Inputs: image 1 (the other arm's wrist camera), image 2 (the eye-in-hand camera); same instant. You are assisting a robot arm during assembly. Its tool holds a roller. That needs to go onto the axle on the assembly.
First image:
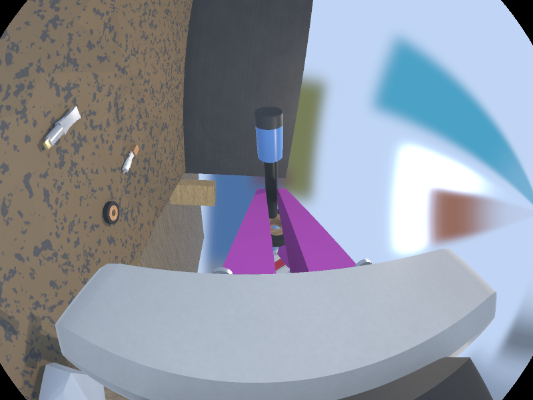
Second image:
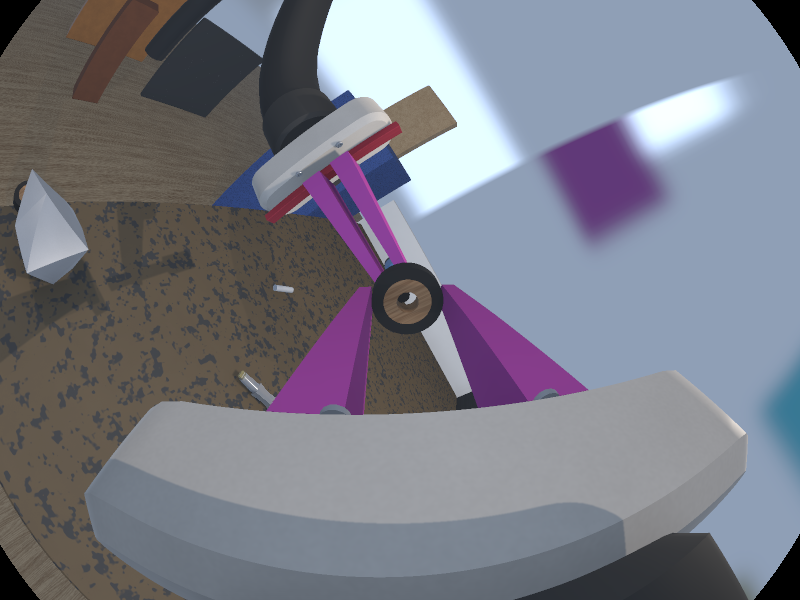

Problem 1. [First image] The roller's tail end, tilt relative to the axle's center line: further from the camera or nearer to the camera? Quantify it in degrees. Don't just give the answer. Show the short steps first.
Leading end at (275, 224)
10 mm back along its center line: (275, 230)
If it were straight, that would be at (275, 230)
The difference has a component of 0.4 px further from the camera
At about 0.93 px/mm, that's 0.4 / 0.93 = 0.4 mm
Its tail end leans asin(0.4 / 10) = 2° that way, so its leading end points nearer to the camera
Final answer: further, 2°
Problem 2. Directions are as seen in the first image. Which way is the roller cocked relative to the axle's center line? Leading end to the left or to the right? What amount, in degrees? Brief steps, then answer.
Leading end at (275, 224)
10 mm back along its center line: (275, 230)
If it were straight, that would be at (275, 230)
The difference has a component of 0.8 px to the left
At about 1.12 px/mm, that's 0.8 / 1.12 = 0.7 mm
Its tail end leans asin(0.7 / 10) = 4° that way, so its leading end points to the right
Final answer: right, 4°
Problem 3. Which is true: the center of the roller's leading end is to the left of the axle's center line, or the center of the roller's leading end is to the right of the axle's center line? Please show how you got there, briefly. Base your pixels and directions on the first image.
Leading end at (275, 224), axle at (272, 214)
Gap along the axis ≈ 10.6 mm
Pushed straight on, it lands at (275, 216)
Its miss has a component of 3.8 px to the right
Scale that way ≈ 1.24 px/mm
Offset = 3.8 / 1.24 = 3.1 mm
Final answer: right
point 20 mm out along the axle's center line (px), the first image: (272, 228)
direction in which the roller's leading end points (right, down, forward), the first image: [0.02, -0.64, -0.77]
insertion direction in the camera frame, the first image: [-0.05, -0.68, -0.73]
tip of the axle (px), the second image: (401, 295)
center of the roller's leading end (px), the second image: (406, 294)
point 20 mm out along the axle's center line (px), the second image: (405, 307)
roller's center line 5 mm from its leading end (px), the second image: (407, 298)
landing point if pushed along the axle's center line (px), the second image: (404, 289)
